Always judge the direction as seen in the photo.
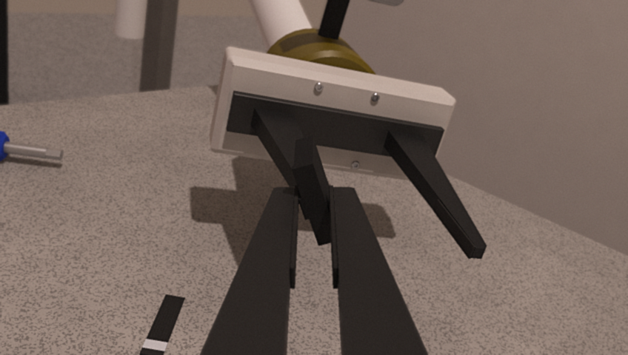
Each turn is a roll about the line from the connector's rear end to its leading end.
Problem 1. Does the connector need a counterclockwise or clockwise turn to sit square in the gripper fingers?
clockwise
